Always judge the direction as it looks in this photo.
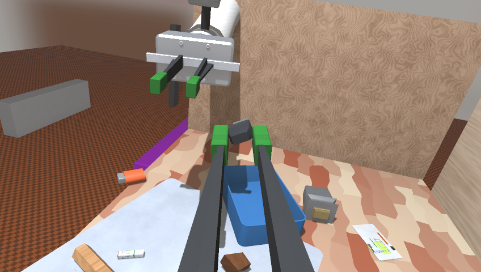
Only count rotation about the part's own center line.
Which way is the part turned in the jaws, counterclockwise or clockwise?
Counterclockwise
